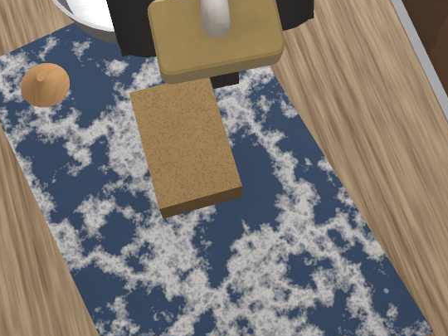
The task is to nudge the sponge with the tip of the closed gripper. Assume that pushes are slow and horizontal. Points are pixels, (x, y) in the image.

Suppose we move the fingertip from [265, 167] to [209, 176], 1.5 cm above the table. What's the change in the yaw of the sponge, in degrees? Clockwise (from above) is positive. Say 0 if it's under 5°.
20
